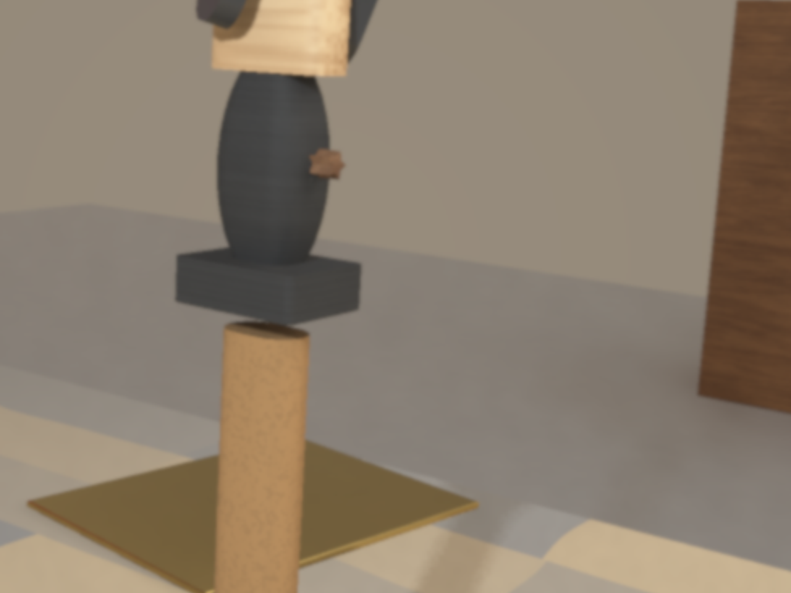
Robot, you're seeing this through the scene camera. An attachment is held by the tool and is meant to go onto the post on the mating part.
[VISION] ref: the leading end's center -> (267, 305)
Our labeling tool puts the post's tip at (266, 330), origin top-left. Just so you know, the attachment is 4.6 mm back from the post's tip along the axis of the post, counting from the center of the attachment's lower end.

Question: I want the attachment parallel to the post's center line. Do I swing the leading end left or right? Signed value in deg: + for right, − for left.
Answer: 0
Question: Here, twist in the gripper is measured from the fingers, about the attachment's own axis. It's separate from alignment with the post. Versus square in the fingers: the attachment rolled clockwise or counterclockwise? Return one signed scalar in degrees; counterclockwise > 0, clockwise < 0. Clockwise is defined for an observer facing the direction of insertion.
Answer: 29
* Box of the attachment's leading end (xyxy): [171, 287, 362, 326]
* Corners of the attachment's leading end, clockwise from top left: (171, 301), (248, 287), (362, 309), (289, 326)
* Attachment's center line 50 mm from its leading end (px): (279, 27)
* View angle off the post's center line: 77°
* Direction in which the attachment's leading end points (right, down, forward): [-0.05, 0.99, 0.16]
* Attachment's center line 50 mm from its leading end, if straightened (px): (278, 27)
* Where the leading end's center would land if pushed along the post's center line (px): (266, 330)
